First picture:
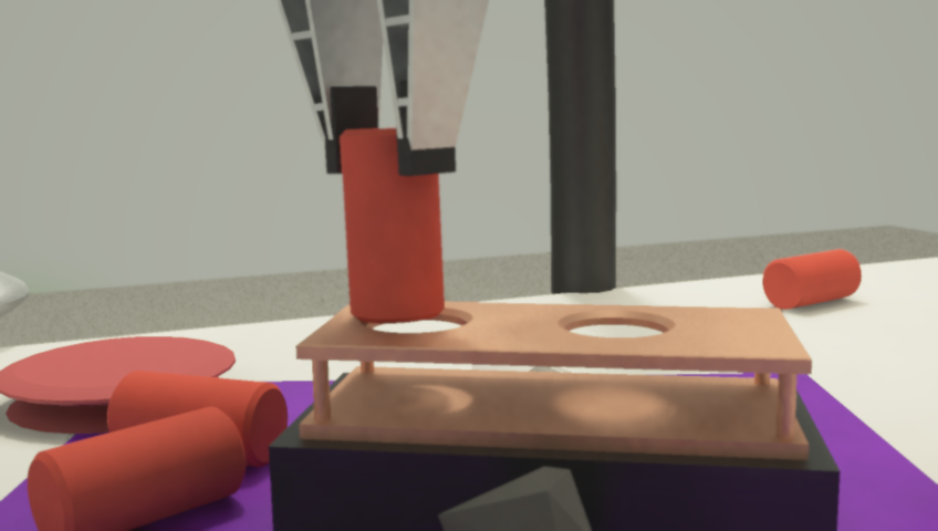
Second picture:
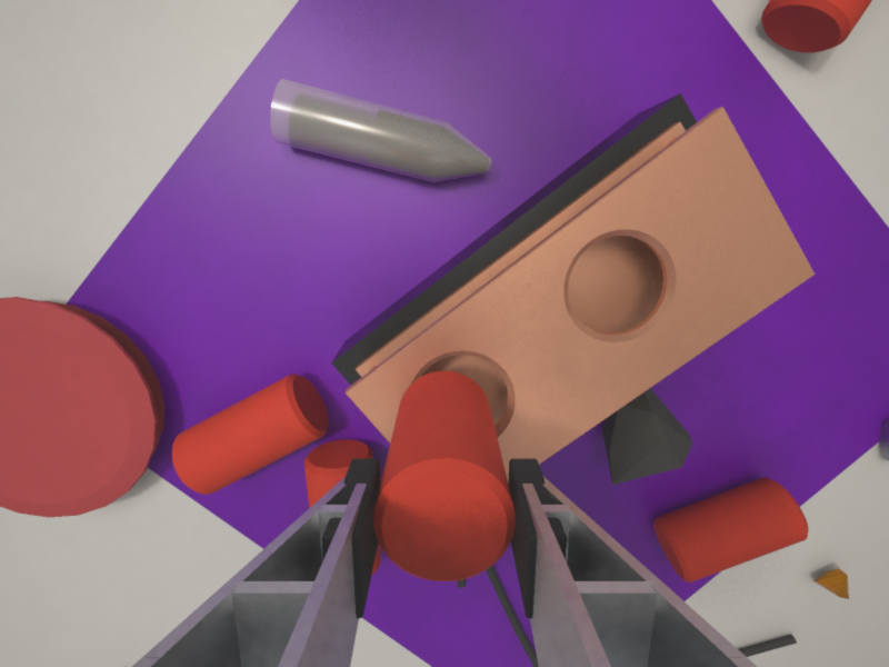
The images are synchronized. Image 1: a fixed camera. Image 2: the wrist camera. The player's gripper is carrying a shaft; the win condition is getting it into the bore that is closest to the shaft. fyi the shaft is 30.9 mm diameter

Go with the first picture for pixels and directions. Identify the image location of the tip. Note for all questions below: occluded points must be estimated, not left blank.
(397, 315)
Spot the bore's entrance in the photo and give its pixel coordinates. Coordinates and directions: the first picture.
(416, 318)
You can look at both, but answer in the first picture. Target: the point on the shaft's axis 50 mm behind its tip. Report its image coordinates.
(390, 162)
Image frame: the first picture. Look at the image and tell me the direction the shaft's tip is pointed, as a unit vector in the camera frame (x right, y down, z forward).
[0.04, 0.99, 0.15]
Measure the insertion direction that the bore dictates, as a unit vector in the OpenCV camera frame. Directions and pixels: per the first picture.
[0.01, 0.98, 0.17]
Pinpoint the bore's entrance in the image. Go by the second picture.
(461, 402)
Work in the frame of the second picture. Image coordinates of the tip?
(444, 412)
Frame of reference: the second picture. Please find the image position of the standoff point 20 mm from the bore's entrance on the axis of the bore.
(466, 428)
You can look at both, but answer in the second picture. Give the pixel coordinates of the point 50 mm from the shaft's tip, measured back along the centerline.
(444, 498)
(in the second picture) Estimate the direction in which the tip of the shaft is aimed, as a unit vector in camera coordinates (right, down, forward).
[0.00, -0.24, 0.97]
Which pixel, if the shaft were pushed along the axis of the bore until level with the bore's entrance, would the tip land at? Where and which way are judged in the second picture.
(444, 411)
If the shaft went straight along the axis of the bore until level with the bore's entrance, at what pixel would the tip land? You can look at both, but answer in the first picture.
(398, 317)
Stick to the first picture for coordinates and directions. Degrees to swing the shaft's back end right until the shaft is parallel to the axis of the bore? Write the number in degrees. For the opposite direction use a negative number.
1.3
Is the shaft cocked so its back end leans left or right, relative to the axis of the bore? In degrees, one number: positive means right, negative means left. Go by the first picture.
-1.3
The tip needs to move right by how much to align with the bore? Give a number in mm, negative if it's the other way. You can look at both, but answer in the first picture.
6.1
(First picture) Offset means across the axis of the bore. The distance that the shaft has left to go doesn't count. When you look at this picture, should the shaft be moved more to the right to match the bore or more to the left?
right
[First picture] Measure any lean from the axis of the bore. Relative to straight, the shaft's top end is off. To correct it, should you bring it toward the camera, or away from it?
toward
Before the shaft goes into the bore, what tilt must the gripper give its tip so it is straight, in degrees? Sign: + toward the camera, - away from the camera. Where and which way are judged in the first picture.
-1.8°
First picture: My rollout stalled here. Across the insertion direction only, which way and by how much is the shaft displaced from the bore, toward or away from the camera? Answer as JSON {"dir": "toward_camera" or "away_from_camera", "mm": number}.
{"dir": "away_from_camera", "mm": 2.6}
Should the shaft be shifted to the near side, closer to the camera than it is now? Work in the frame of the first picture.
Yes
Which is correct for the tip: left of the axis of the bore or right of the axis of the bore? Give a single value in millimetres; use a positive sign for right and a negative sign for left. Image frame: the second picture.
-6.2
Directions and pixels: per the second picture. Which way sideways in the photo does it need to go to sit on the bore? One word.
right
